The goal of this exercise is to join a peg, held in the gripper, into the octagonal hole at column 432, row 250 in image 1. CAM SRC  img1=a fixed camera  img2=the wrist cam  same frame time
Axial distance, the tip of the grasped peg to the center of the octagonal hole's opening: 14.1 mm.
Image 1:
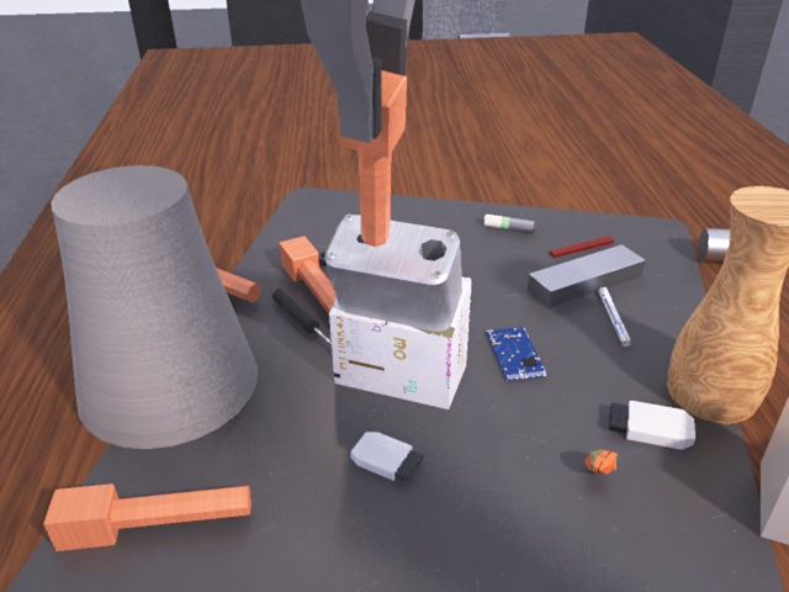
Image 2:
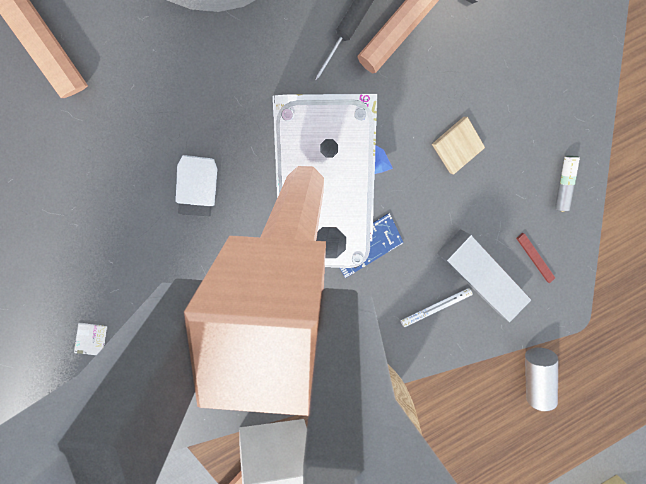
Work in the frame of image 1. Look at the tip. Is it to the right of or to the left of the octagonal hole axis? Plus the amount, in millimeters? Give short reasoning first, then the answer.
Tip at (375, 236), octagonal hole at (432, 250)
Gap along the axis ≈ 14.1 mm
Pushed straight in, it lands at (378, 252)
Its miss has a component of 53.7 px to the left
Scale that way ≈ 1.78 px/mm
Offset = 53.7 / 1.78 = 30.2 mm
Answer: left, 30.2 mm
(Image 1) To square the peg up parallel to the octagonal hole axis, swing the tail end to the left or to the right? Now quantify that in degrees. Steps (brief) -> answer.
Tip at (375, 236)
50 mm back along its center line: (374, 169)
If it were straight, that would be at (361, 169)
The difference has a component of 13.3 px to the right
At about 2.04 px/mm, that's 13.3 / 2.04 = 6.5 mm
Its tail end leans asin(6.5 / 50) = 7° that way, so its tip points to the left
Answer: left, 7°
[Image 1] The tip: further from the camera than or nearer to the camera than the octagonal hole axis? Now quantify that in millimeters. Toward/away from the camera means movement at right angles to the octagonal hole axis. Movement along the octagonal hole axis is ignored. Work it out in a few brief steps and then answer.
Image 1: tip at (375, 236), octagonal hole at (432, 250)
Image 2: tip at (305, 184), octagonal hole at (329, 242)
Let g be the gap along the axis, d the offset away from image 1's camera, and s the offset to the right in image 1
s ≈ -30.1 mm
In image 1 it looks 11.1 mm out along the axis: 0.65 g + 0.76 d + 0.04 s = 11.1
In image 2 it looks -20.6 mm out along the axis: 0.34 g - 0.55 d + 0.76 s = -20.6
Solving: g = 13.8 mm, d = 4.4 mm
Answer: further, 4.4 mm
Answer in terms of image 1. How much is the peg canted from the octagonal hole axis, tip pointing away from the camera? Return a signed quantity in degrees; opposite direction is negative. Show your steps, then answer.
If it were straight, the peg would be seen about 42° from end-on
It's seen about 41° from end-on
Its tail end leans 42 - 41 = 1° nearer to the camera, so its tip points further from the camera
Answer: +1
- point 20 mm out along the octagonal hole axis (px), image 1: (430, 226)
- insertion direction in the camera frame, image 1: [0.12, 0.59, 0.80]
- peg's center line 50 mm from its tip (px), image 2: (289, 241)
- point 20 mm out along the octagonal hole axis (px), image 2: (325, 259)
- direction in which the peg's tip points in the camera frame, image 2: [0.05, -0.45, 0.89]
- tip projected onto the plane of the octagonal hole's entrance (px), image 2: (309, 177)
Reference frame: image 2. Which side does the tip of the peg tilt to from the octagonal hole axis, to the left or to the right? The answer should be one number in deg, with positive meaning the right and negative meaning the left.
-4
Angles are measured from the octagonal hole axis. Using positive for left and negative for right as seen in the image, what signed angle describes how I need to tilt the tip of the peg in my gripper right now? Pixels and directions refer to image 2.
-4°
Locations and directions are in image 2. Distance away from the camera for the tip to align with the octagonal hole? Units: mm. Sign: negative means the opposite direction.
+24.7
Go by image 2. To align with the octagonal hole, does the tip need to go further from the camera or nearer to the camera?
further
